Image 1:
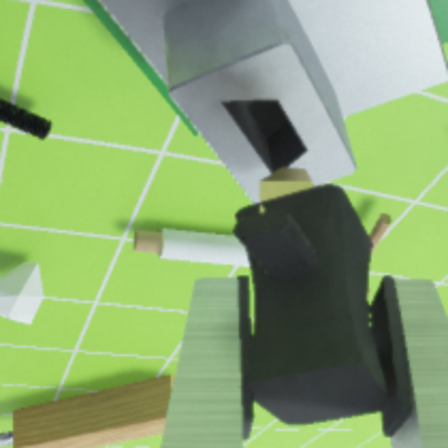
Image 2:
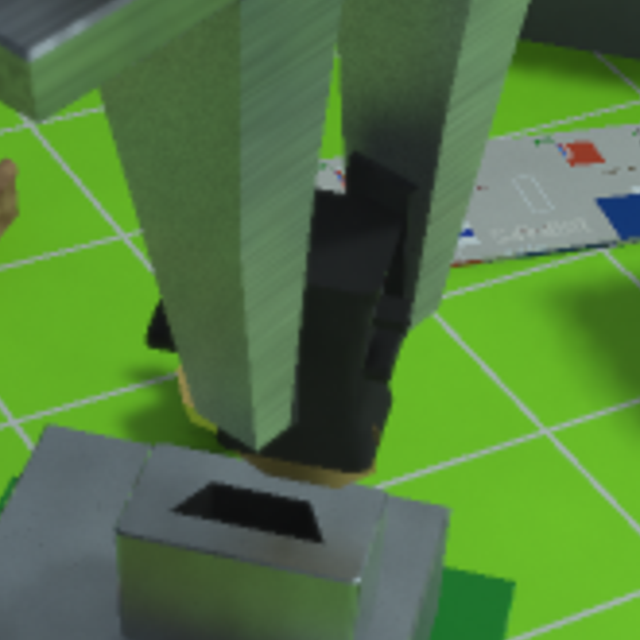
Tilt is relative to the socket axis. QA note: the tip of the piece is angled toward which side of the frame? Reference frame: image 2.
Right

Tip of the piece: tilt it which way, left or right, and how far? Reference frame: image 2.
2° to the left

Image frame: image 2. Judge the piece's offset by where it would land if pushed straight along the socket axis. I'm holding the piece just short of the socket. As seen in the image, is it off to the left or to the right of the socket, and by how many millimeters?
To the right, 6.4 mm

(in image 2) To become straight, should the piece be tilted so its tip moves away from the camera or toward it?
It should be tilted so its tip moves toward the camera.

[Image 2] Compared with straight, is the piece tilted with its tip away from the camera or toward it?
It's tilted with its tip away from the camera.
